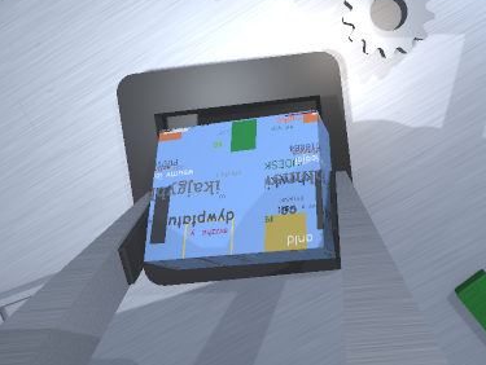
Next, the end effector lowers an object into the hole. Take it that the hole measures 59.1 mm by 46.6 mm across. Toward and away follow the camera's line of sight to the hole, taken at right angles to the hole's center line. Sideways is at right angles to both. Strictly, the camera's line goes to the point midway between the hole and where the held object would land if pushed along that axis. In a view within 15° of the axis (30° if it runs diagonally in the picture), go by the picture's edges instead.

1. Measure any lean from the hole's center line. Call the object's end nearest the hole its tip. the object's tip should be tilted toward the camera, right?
yes
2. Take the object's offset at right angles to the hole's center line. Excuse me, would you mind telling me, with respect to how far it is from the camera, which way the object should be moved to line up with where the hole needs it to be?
Nearer the camera
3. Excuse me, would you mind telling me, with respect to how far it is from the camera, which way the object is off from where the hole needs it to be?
Too far from the camera
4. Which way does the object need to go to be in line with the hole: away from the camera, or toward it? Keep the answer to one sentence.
It needs to go toward the camera.
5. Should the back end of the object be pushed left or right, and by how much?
Right, 25°
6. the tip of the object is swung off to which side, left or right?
right
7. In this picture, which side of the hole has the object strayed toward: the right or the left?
It has strayed toward the right.
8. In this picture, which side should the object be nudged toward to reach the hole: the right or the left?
It should be nudged toward the left.
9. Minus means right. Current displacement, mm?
-9.1 mm
